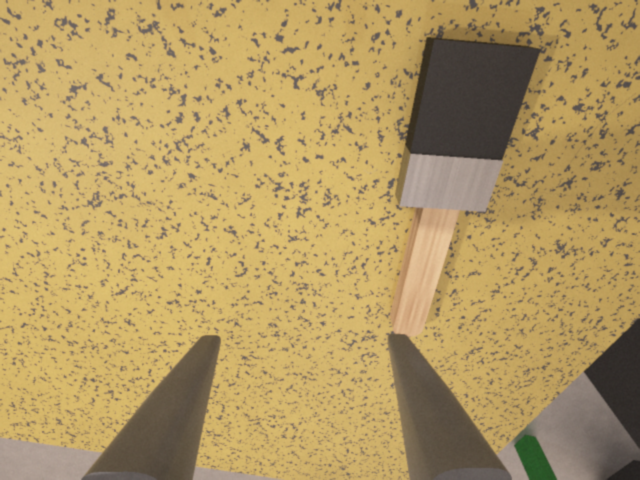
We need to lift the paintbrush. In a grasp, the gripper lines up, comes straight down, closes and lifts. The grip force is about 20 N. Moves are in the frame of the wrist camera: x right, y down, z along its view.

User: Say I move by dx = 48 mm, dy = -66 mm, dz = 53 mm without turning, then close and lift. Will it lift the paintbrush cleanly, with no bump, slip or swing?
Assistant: No
